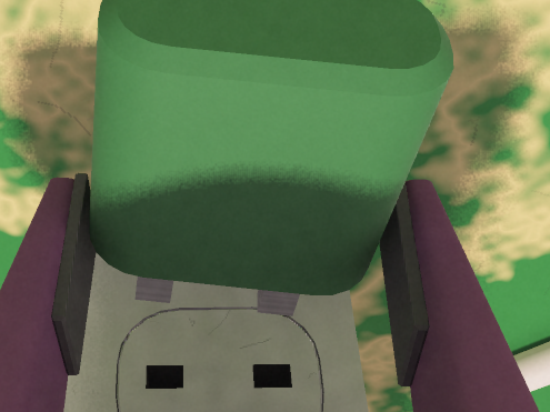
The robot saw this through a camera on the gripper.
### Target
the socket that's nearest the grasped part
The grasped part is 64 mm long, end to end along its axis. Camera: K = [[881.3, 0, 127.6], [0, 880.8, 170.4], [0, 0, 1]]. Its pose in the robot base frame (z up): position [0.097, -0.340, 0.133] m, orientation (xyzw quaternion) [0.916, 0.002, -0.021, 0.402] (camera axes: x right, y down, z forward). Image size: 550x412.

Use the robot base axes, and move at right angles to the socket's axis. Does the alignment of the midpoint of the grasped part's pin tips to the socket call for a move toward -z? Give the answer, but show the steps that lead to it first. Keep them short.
Move to the right ≈ 0.5 mm, along [1.00, 0.07, 0.01]
Move further from the camera ≈ 0.9 mm, along [0.01, 0.00, -1.00]
z: 0.5 × 0.01 + 0.9 × -1.0 = -0.9 mm
=> Yes
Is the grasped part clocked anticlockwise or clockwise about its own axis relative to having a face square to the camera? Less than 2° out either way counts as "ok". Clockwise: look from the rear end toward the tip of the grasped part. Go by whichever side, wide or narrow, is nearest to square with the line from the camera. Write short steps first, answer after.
Across its tip, its midline runs from (135, 292) to (291, 308)
Square to the camera, that would run from (137, 282) to (291, 319)
So it's rolled about 9° anticlockwise
=> Anticlockwise
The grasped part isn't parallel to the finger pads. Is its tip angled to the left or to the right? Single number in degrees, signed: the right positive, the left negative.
-8
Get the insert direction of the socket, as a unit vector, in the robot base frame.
[0.07, -1.00, 0.00]
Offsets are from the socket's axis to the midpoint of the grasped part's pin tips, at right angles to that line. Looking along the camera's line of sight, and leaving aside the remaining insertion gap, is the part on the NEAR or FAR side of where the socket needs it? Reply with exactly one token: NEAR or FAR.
NEAR
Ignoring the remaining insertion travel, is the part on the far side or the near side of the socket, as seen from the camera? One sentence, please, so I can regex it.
It is on the near side.
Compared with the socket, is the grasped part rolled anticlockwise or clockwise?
Clockwise
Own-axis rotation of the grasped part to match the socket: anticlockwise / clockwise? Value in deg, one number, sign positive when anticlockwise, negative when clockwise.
3
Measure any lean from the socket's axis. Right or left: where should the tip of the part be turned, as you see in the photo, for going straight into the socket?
right
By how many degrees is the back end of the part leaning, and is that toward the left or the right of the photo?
8°, toward the right.
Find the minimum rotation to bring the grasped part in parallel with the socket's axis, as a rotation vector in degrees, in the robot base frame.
[1, 0, 8]
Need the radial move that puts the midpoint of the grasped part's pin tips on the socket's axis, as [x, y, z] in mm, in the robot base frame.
[0.5, 0.0, -0.9]
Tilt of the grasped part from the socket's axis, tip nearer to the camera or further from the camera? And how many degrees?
Nearer, 1°
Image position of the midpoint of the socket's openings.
(218, 376)
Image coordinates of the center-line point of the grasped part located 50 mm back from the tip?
(260, 94)
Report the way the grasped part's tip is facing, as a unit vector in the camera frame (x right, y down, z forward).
[-0.06, 0.68, 0.73]
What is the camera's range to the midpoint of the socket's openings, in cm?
18.7 cm
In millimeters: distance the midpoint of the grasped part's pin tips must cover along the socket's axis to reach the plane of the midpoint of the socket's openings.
28.7 mm
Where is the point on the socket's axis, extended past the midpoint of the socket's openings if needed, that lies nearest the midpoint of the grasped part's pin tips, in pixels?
(216, 296)
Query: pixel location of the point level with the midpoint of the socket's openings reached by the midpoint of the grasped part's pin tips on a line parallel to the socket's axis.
(215, 380)
